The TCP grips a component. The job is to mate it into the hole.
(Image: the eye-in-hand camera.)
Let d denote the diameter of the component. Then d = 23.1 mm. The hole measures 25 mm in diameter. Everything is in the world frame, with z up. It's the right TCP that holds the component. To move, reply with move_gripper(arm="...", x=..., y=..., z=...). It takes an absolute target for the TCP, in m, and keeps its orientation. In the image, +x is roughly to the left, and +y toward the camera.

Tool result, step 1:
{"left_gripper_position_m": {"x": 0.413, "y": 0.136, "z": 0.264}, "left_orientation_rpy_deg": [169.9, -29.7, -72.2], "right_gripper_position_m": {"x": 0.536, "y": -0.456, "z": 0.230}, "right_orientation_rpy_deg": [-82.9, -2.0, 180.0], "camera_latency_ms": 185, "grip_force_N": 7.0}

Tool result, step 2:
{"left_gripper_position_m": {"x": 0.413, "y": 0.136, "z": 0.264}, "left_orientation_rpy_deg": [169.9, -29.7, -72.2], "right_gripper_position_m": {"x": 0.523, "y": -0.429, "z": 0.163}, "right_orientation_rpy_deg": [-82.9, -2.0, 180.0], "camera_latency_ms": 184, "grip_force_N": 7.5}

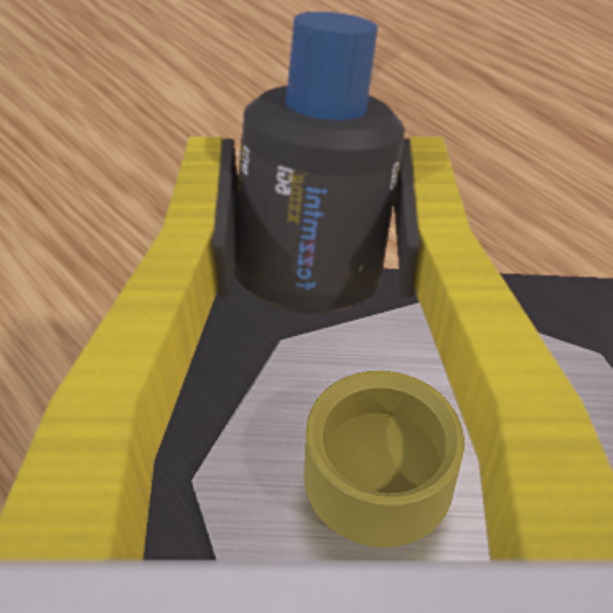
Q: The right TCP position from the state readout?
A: {"x": 0.523, "y": -0.429, "z": 0.163}

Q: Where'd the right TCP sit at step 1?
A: {"x": 0.536, "y": -0.456, "z": 0.230}

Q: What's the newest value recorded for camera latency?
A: 184 ms
